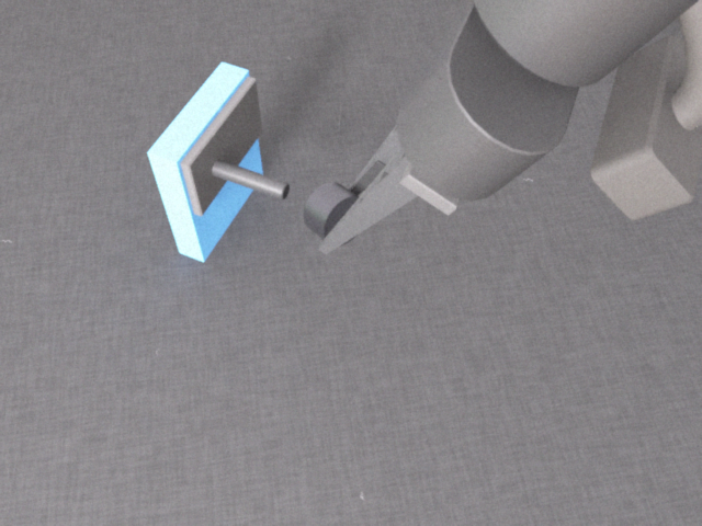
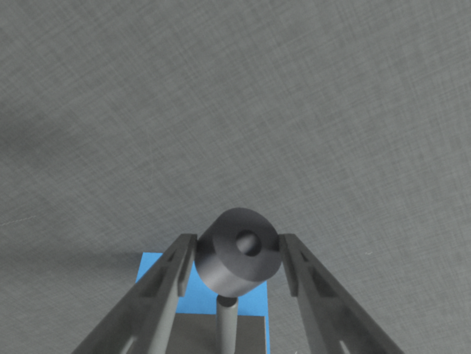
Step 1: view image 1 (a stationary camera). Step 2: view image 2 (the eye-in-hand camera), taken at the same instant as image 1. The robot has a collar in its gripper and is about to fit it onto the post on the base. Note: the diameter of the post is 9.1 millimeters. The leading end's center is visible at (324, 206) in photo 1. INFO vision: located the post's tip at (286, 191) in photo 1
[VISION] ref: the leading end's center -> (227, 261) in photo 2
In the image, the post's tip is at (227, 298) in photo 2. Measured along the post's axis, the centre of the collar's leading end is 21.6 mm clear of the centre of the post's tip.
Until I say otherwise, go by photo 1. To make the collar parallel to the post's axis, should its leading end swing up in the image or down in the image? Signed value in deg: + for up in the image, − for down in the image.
-12
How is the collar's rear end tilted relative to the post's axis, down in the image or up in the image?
down
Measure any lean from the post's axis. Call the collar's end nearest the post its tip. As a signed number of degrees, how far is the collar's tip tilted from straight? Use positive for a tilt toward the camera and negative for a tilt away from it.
-26°
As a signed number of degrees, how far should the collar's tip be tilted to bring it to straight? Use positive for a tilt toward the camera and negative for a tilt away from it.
+26°
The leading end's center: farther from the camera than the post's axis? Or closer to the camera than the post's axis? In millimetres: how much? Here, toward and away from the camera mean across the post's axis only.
farther, 1.8 mm
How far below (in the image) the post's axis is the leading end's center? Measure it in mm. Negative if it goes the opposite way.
0.5
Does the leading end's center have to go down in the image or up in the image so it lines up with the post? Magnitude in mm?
up, 0.5 mm
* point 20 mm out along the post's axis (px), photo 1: (321, 204)
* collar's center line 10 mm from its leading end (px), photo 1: (337, 215)
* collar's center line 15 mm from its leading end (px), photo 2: (246, 245)
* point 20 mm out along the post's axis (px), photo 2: (228, 267)
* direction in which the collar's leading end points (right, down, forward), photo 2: [-0.46, 0.52, 0.72]
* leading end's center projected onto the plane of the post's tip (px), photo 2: (226, 295)
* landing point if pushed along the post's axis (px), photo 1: (286, 193)
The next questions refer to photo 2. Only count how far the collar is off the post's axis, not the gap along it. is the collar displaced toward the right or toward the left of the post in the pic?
toward the left
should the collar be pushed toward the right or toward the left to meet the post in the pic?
toward the right
